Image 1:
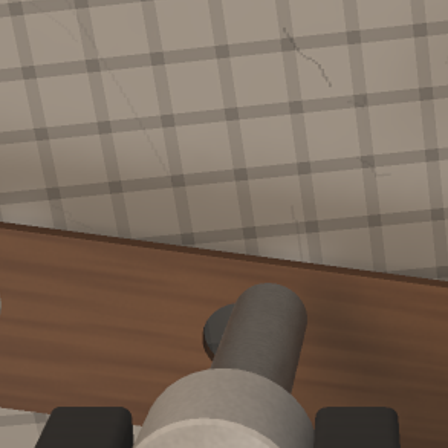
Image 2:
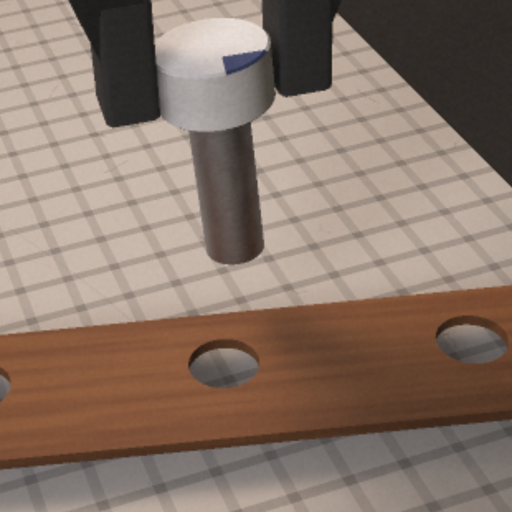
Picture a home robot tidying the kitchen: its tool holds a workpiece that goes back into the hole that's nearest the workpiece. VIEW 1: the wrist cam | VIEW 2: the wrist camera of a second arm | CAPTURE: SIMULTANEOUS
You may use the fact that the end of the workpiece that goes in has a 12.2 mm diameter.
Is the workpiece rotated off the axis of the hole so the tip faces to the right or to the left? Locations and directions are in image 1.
Right
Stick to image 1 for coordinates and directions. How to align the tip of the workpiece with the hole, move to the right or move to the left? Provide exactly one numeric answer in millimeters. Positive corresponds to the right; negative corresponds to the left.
-4
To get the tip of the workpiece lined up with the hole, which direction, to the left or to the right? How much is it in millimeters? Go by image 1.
4 mm left
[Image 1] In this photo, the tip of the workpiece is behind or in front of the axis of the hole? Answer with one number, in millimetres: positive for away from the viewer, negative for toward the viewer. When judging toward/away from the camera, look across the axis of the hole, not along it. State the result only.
-16
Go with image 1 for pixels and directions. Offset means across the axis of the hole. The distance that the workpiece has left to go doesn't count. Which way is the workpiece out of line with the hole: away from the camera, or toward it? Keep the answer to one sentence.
It is out of line toward the camera.
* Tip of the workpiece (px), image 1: [270, 317]
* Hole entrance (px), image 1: [242, 339]
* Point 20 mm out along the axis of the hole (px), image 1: [229, 402]
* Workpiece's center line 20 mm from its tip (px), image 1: [249, 383]
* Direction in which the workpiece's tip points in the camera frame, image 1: [0.09, -0.25, 0.96]
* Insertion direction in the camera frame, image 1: [0.03, -0.28, 0.96]
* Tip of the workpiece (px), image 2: [235, 246]
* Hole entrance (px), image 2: [223, 363]
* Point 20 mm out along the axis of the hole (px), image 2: [220, 289]
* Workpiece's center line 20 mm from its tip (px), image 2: [224, 166]
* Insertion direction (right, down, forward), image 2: [0.07, 0.79, 0.61]
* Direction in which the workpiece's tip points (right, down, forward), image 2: [0.14, 0.79, 0.59]
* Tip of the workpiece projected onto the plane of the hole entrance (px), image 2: [237, 312]
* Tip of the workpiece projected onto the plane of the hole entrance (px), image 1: [277, 266]
